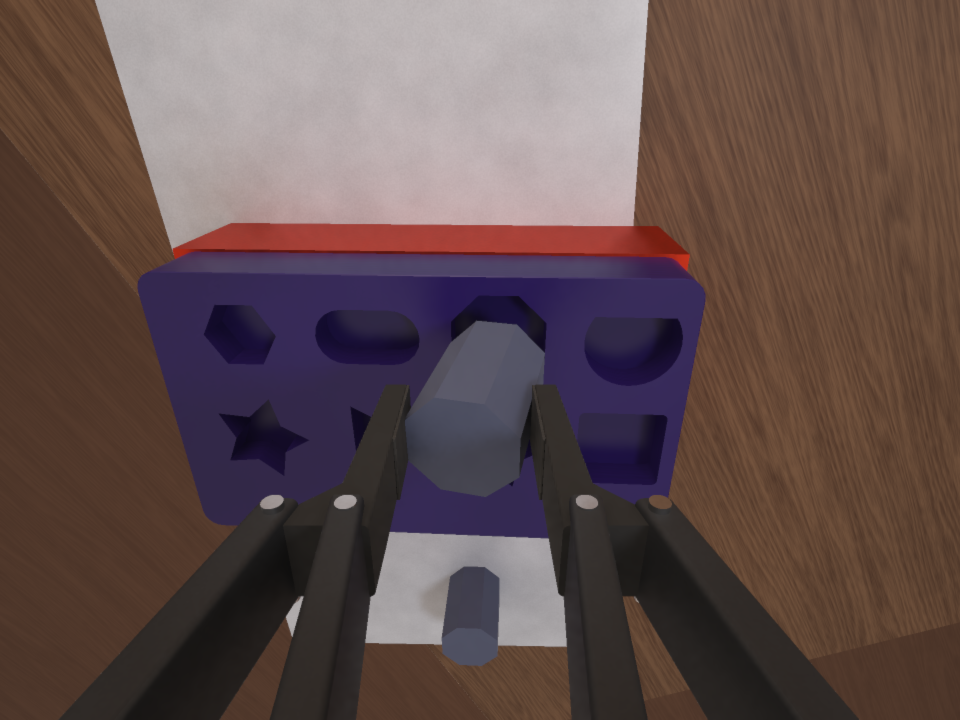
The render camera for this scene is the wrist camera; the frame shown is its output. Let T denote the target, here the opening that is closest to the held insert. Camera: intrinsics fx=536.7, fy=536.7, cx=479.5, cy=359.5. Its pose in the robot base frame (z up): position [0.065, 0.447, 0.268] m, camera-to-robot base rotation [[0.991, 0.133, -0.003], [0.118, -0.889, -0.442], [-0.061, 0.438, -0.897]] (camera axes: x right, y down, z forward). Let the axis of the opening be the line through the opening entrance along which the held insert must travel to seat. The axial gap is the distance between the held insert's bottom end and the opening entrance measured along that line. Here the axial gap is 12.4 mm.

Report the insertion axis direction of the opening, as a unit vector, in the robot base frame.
[0.00, 0.00, -1.00]

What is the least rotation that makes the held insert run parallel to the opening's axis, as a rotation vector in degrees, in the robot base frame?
[-6, 10, 0]

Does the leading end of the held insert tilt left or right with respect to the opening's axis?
Right

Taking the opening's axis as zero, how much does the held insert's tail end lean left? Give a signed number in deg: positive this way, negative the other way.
+10

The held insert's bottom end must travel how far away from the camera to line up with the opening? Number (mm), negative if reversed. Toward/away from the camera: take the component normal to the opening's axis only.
-4.2

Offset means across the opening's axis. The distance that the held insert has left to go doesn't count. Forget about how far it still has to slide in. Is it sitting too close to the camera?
No

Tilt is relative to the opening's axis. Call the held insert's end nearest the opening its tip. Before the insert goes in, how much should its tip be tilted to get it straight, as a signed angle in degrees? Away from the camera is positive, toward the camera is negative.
+6°

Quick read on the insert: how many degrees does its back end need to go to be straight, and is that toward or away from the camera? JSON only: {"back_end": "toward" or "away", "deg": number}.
{"back_end": "toward", "deg": 6}

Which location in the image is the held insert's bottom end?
(496, 365)

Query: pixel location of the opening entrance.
(498, 340)

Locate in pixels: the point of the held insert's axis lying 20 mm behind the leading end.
(483, 395)

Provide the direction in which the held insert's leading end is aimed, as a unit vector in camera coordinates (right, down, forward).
[0.24, -0.50, 0.83]

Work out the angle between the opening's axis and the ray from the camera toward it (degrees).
24

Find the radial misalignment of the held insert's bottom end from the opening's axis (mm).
4.2
